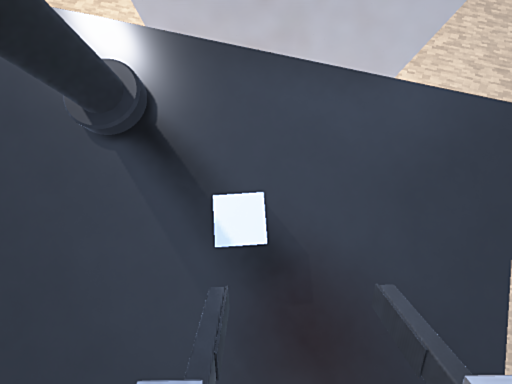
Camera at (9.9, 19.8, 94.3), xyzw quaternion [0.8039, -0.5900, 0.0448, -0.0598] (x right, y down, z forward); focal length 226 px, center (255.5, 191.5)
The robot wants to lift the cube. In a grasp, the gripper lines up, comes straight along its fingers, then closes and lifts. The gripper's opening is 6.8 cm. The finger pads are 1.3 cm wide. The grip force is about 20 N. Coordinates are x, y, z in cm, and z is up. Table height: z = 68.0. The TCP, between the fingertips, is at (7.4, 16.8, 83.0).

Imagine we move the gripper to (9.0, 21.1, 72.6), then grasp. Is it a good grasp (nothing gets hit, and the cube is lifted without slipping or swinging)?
Yes

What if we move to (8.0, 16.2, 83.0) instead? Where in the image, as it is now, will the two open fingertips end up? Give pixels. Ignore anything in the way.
(243, 289) and (387, 287)

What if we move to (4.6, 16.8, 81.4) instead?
(215, 342) and (345, 340)

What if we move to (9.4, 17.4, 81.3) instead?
(233, 249) and (354, 247)

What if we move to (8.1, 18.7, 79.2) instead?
(211, 258) and (316, 257)

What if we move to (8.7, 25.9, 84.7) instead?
(30, 210) and (191, 208)

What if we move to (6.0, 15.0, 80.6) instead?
(256, 318) and (376, 316)

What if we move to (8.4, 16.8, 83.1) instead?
(234, 277) and (378, 275)
